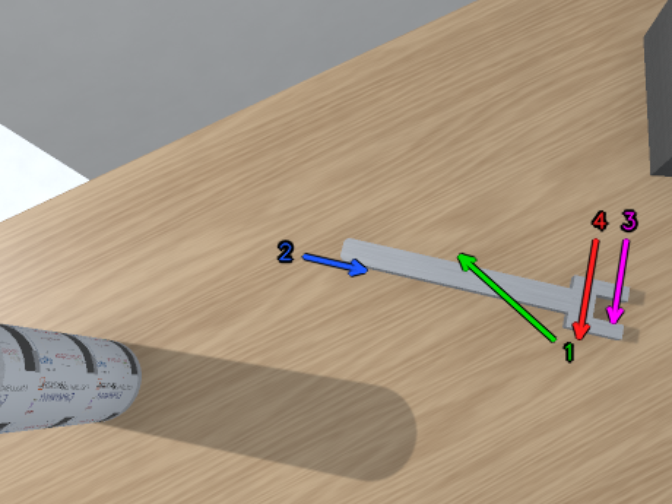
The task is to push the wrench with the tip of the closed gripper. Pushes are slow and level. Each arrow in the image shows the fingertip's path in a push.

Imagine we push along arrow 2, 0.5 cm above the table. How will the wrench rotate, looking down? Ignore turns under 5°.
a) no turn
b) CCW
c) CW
a
